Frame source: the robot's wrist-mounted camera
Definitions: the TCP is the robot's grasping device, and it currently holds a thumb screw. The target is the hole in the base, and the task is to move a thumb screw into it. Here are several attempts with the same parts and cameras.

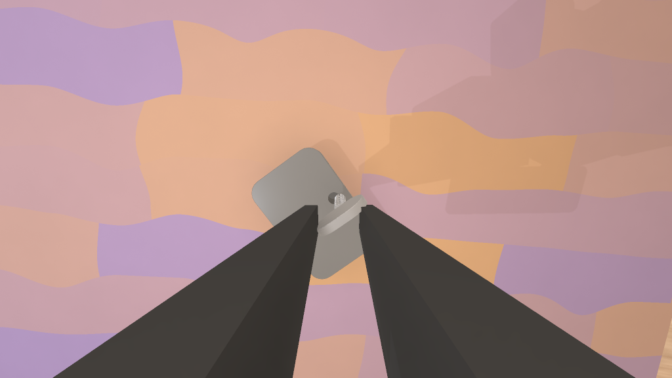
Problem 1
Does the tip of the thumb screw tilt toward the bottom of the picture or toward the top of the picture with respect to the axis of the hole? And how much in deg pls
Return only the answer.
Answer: up, 2°

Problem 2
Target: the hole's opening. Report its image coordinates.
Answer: [333, 198]

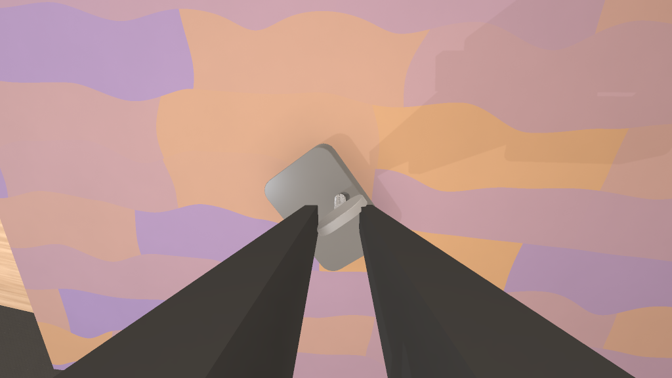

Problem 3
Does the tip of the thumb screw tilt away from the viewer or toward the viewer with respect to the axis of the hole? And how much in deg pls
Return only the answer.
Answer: away, 7°

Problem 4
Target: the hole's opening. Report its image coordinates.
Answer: [344, 197]

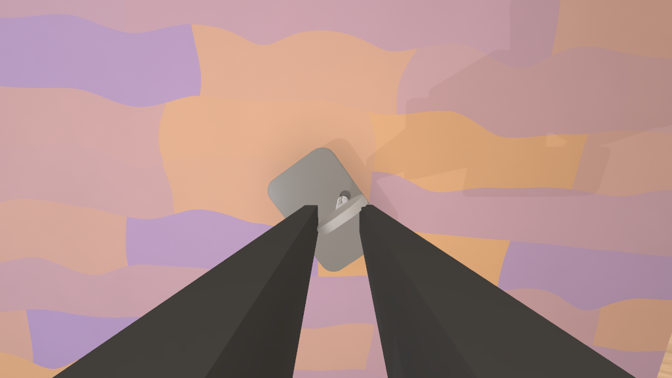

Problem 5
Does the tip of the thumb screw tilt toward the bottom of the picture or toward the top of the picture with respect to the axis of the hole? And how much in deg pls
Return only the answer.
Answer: down, 2°

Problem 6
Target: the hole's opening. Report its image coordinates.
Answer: [345, 195]

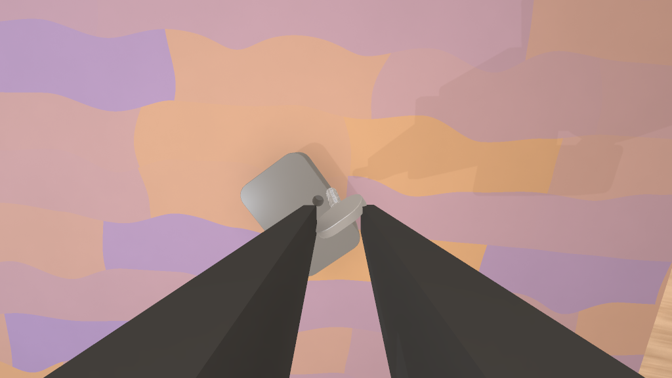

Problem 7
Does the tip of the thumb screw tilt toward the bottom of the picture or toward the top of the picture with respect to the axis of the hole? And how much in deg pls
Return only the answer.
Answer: up, 7°

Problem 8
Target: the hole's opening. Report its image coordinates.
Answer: [318, 200]

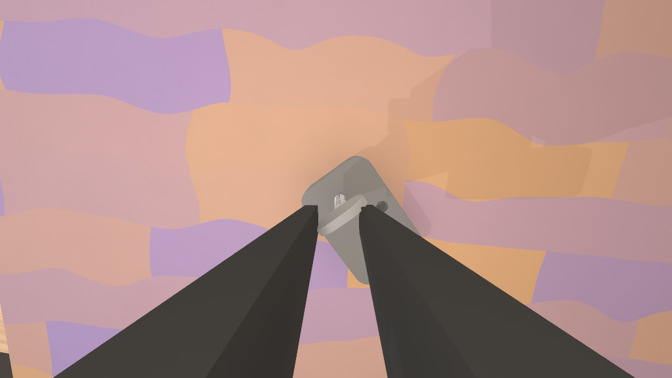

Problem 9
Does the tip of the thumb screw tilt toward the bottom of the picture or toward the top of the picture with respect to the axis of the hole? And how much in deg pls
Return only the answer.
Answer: 0°

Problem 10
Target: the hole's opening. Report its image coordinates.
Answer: [382, 206]

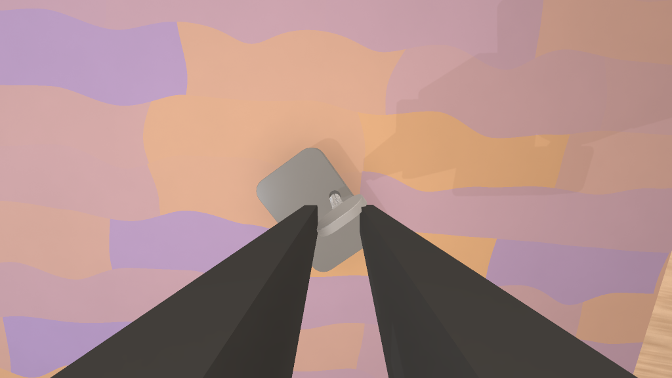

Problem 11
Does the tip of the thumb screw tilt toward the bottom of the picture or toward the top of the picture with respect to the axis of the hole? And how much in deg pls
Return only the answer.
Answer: 0°

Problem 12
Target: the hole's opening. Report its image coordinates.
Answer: [334, 196]

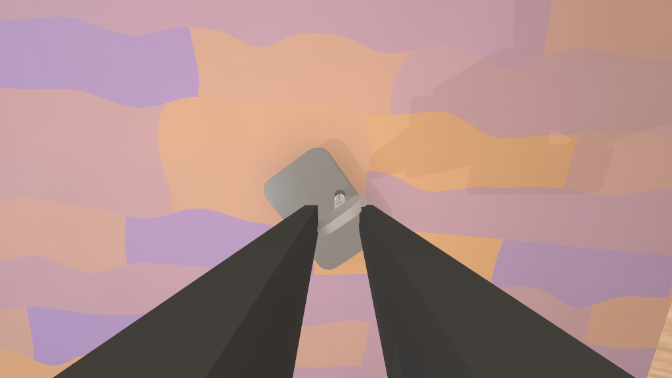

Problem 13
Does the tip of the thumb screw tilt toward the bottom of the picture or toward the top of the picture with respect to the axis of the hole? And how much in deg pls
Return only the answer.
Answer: 0°

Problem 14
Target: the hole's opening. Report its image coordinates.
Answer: [340, 195]

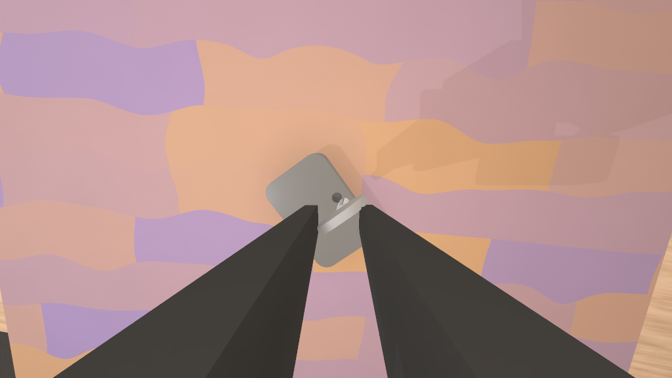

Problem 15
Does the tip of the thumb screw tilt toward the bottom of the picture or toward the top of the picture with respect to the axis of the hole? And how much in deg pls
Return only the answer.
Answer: down, 5°

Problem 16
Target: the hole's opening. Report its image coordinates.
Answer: [337, 197]
